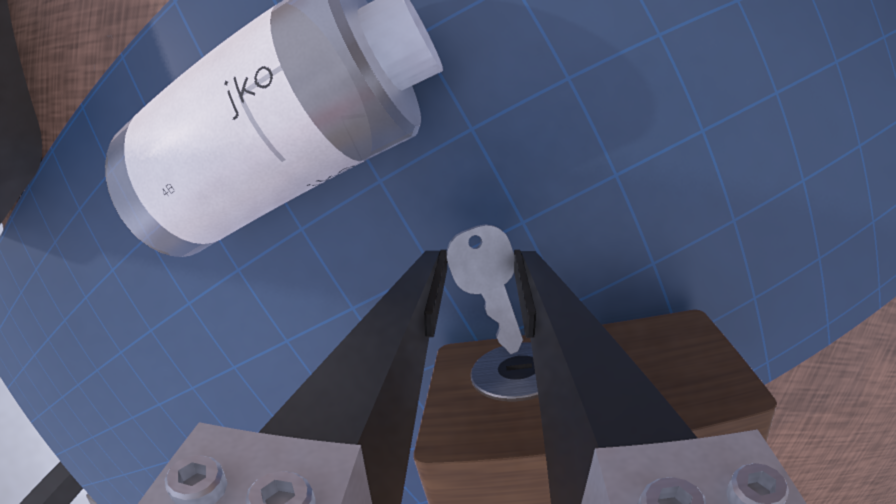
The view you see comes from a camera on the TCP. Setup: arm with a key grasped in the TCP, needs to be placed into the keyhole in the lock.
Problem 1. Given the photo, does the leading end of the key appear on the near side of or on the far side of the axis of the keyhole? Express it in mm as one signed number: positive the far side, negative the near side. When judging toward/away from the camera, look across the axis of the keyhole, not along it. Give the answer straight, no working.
0.8
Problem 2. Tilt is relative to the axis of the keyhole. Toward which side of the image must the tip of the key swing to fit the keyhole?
Left
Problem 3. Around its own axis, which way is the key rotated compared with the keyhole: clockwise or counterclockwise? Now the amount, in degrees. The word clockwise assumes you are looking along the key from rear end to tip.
13 degrees counterclockwise
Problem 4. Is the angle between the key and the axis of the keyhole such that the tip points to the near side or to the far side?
Near side
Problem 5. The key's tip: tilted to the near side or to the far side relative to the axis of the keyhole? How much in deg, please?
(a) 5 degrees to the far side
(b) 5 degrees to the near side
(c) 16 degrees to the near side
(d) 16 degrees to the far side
b
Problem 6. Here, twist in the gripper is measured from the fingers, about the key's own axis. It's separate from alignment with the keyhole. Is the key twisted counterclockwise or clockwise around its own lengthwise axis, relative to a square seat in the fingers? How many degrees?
10 degrees counterclockwise
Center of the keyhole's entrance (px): (519, 367)
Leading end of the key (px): (513, 351)
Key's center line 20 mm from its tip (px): (493, 293)
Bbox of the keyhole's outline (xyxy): [506, 363, 532, 370]
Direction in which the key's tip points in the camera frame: [0.34, 0.92, 0.19]
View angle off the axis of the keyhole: 56 degrees
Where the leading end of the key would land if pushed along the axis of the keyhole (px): (515, 366)
